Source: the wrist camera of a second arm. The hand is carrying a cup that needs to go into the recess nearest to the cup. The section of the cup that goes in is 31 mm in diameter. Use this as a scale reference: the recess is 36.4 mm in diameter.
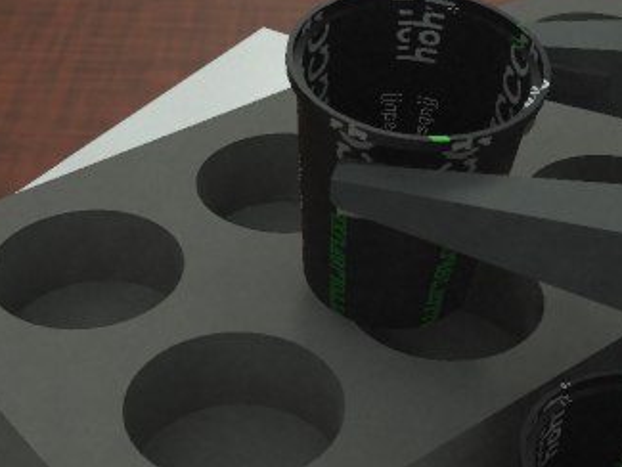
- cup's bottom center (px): (388, 267)
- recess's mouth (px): (443, 294)
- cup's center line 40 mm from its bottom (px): (415, 78)
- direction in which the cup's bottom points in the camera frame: [-0.05, 0.63, 0.77]
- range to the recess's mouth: 21.6 cm
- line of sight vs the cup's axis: 47°
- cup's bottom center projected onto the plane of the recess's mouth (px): (387, 279)
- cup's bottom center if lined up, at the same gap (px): (444, 281)
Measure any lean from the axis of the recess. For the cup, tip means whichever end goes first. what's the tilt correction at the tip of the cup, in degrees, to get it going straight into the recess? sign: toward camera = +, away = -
+6°
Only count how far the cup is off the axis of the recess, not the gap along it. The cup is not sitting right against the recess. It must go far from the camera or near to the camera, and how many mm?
Near to the camera, by 2.9 mm.
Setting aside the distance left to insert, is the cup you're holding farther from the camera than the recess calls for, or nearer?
Farther
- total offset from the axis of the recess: 10.8 mm
